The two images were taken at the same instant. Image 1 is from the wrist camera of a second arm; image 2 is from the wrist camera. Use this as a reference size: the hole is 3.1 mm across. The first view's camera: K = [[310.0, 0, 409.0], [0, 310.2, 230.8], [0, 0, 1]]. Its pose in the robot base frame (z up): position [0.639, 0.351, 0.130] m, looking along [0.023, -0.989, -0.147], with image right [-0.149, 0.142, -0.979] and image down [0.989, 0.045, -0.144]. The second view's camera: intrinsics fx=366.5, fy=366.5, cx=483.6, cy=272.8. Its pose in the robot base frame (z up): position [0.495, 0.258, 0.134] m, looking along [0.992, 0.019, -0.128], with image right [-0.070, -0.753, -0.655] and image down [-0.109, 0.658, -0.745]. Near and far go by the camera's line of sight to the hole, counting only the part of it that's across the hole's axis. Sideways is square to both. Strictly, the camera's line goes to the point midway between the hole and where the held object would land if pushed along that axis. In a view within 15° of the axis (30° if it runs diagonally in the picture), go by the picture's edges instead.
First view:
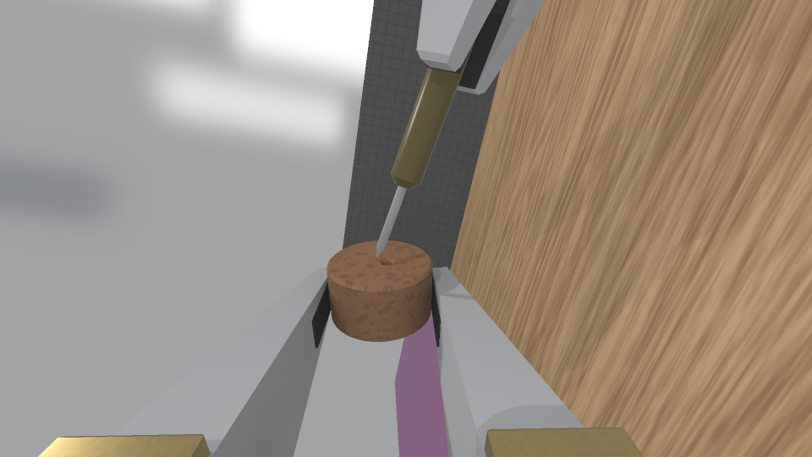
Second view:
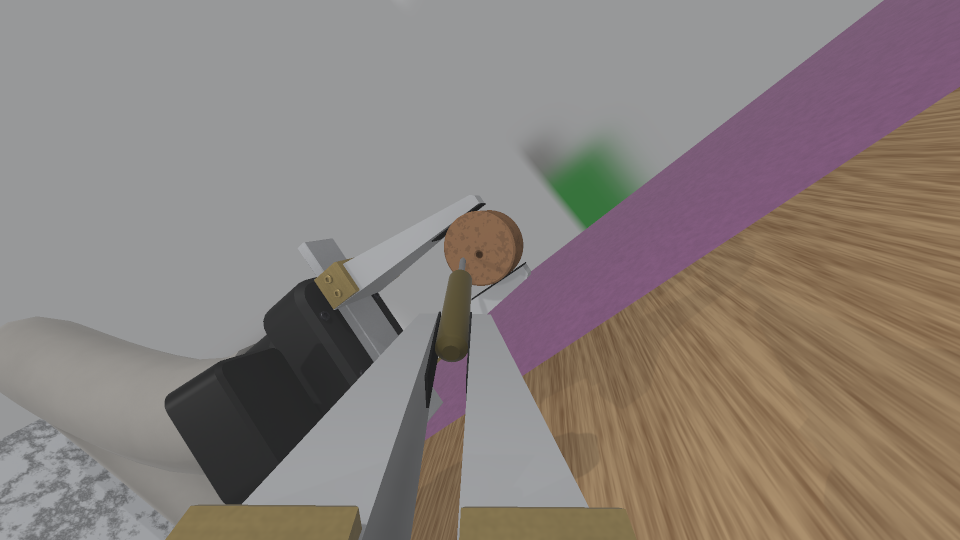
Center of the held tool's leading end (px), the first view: (376, 257)

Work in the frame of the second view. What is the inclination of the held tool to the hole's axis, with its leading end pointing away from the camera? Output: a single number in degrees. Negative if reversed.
12

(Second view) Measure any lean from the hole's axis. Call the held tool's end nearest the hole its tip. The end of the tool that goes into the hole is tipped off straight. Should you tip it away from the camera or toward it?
toward
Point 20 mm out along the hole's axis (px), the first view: (386, 198)
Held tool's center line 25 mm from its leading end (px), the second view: (460, 282)

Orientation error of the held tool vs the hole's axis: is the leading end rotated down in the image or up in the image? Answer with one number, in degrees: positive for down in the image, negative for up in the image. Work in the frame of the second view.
-18
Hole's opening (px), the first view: (387, 262)

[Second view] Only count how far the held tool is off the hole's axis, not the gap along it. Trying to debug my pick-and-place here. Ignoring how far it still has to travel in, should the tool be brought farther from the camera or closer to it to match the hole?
Closer
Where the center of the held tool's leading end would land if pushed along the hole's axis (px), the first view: (377, 270)
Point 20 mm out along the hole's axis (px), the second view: (462, 262)
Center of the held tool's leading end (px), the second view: (463, 257)
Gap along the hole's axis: 0.4 cm
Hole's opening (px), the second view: (478, 255)
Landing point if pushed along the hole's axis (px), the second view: (466, 256)
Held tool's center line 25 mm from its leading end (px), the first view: (407, 173)

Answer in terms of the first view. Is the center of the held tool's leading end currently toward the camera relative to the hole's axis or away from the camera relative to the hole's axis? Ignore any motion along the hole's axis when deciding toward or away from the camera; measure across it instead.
Toward
